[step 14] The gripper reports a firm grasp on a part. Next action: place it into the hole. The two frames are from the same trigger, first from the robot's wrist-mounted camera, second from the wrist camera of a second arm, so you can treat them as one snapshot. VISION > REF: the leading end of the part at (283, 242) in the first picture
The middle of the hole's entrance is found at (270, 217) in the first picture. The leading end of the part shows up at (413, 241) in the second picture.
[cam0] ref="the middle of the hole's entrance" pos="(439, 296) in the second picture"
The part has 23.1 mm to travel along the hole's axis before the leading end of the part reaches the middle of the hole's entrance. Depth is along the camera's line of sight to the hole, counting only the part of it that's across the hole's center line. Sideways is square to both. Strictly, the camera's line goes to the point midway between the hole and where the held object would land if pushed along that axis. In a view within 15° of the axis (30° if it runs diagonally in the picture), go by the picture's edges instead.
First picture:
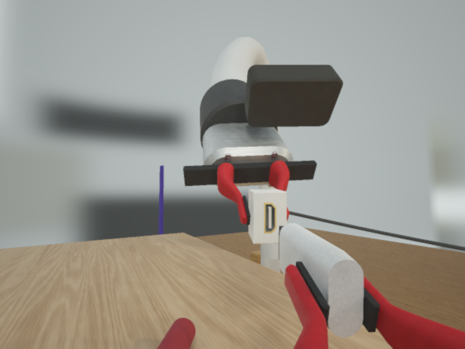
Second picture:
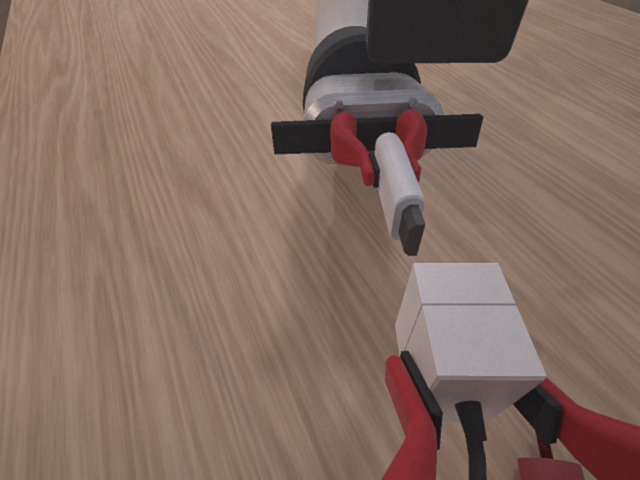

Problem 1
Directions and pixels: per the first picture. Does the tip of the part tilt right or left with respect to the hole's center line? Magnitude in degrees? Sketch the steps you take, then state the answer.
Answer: Tip at (283, 242)
30 mm back along its center line: (314, 270)
If it were straight, that would be at (309, 269)
The difference has a component of 6.0 px right
At about 3.24 px/mm, that's 6.0 / 3.24 = 1.9 mm
Its rear end leans asin(1.9 / 30) = 4° that way, so its tip points left
So: 4 degrees left

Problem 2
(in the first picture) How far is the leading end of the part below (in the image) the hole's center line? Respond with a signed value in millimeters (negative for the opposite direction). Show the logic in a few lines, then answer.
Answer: Tip at (283, 242), hole at (270, 217)
Gap along the axis ≈ 23.1 mm
Pushed straight in, it lands at (272, 229)
Its miss has a component of 11.8 px toward the bottom of the picture
Scale that way ≈ 1.92 px/mm
Offset = 11.8 / 1.92 = 6.1 mm
So: 6.1

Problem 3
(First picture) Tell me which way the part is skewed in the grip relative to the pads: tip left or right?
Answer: Left
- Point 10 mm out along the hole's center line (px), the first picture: (274, 221)
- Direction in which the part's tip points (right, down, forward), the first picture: [-0.11, -0.01, 0.99]
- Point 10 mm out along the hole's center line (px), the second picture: (431, 263)
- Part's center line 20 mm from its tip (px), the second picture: (400, 198)
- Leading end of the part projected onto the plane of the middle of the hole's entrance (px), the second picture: (429, 310)

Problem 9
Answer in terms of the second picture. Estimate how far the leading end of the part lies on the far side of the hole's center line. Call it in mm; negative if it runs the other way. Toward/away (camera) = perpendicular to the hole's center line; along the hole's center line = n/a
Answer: 5.5

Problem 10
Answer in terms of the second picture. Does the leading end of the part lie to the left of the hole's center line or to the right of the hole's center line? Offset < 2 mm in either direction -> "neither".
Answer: Left

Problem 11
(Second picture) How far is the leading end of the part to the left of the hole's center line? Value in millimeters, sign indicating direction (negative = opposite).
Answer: 3.0
